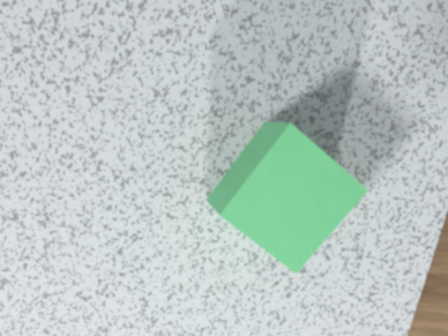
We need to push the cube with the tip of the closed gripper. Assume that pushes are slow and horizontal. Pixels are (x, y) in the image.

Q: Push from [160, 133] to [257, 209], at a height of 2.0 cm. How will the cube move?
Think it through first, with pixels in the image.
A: In the image, it goes mostly right.
The center of mass is at [279, 195].
The push's line passes below the center of mass.
Pushing right, below the center of mass, turns it counterclockwise.
Answer: It slides, and turns counterclockwise by about 35° (seen from above).
